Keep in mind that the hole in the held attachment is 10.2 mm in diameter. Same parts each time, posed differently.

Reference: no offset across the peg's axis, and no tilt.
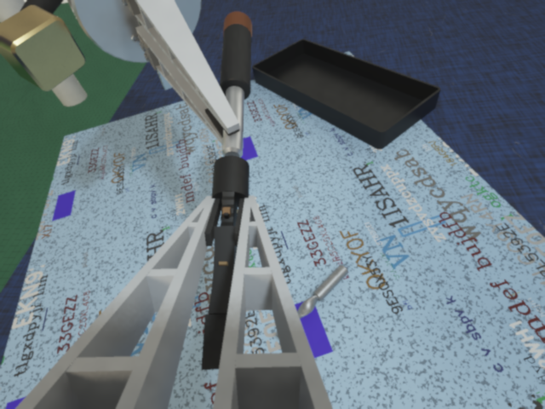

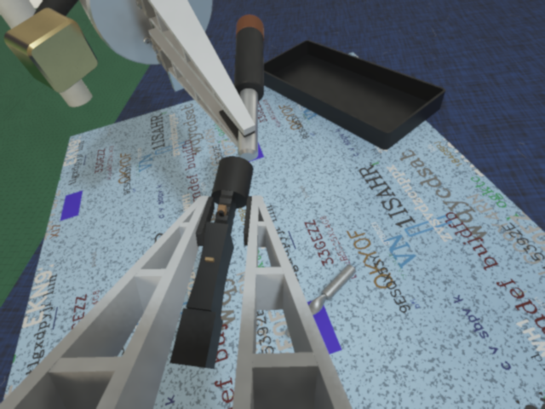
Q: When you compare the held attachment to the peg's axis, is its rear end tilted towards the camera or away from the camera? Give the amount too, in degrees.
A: 2 deg towards
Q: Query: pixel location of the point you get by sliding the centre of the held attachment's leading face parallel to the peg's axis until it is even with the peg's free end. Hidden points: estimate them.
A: (236, 155)
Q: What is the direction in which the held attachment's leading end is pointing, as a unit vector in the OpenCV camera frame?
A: [0.12, -0.87, 0.48]

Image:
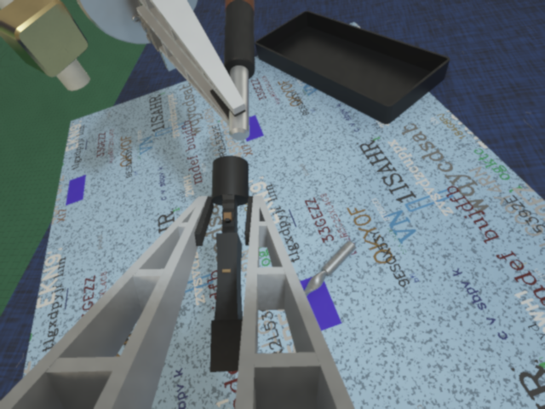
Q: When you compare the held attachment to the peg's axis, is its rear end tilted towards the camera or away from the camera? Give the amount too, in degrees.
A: 4 deg away
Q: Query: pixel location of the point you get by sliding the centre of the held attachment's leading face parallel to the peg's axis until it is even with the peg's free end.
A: (231, 135)
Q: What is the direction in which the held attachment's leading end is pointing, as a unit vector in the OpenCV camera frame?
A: [-0.04, -0.95, 0.32]

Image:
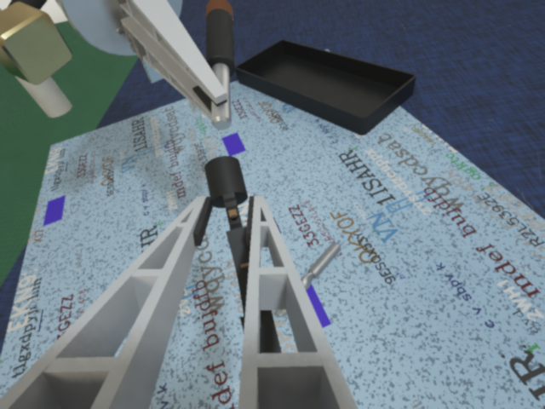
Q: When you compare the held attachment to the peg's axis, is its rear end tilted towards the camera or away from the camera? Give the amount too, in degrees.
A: 5 deg away
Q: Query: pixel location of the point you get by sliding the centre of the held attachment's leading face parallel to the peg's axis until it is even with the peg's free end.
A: (221, 125)
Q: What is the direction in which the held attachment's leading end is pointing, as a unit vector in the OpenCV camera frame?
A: [-0.25, -0.90, 0.35]

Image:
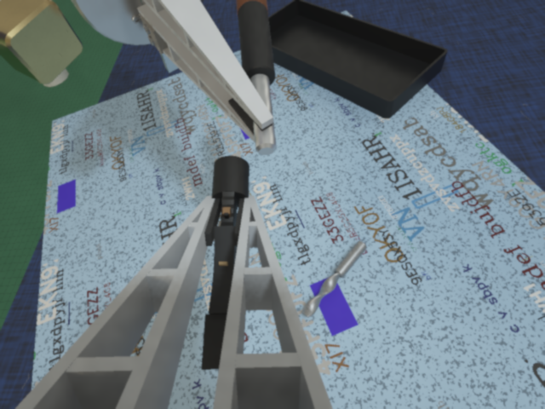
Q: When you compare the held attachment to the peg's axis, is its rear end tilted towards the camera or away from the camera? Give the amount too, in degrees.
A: 6 deg towards
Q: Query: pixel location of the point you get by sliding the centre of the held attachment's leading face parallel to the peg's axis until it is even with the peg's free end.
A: (231, 159)
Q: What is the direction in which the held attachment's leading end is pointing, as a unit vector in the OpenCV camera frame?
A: [-0.02, -0.90, 0.44]

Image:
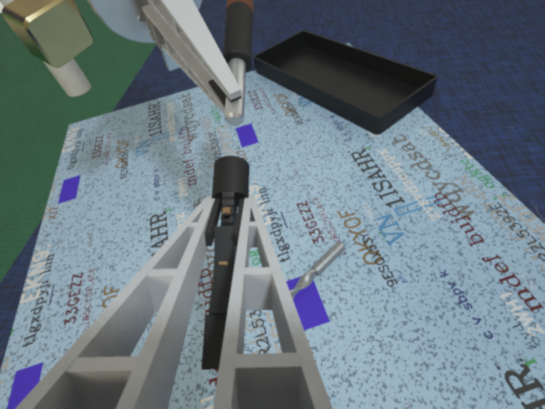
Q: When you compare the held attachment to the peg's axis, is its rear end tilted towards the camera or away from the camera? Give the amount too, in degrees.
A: 0 deg
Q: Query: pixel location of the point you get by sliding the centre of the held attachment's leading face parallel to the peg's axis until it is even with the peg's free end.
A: (234, 121)
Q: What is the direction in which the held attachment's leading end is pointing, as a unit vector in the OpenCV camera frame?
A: [-0.02, -0.90, 0.44]

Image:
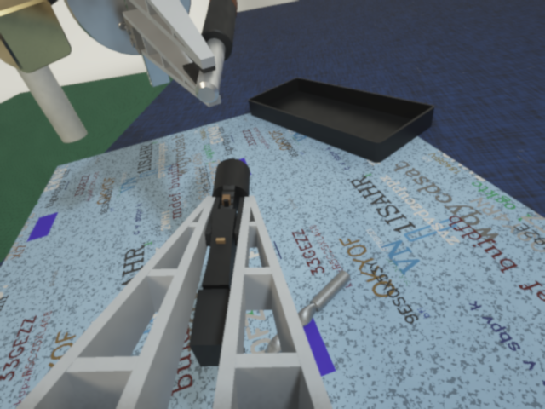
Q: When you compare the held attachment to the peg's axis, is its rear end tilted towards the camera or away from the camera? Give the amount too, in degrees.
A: 5 deg towards
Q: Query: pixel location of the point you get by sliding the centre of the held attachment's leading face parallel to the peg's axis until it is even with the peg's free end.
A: (234, 154)
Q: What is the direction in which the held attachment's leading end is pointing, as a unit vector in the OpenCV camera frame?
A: [-0.02, -0.73, 0.68]

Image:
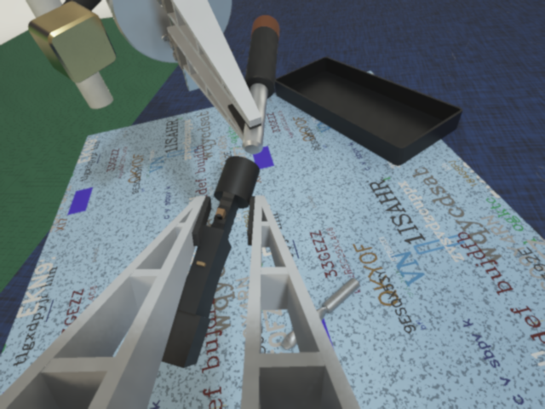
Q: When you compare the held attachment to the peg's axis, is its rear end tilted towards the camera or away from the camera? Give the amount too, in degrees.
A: 8 deg away
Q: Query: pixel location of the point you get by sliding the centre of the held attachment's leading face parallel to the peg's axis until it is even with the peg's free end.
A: (245, 151)
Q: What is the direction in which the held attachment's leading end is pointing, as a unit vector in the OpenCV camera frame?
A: [0.25, -0.89, 0.38]
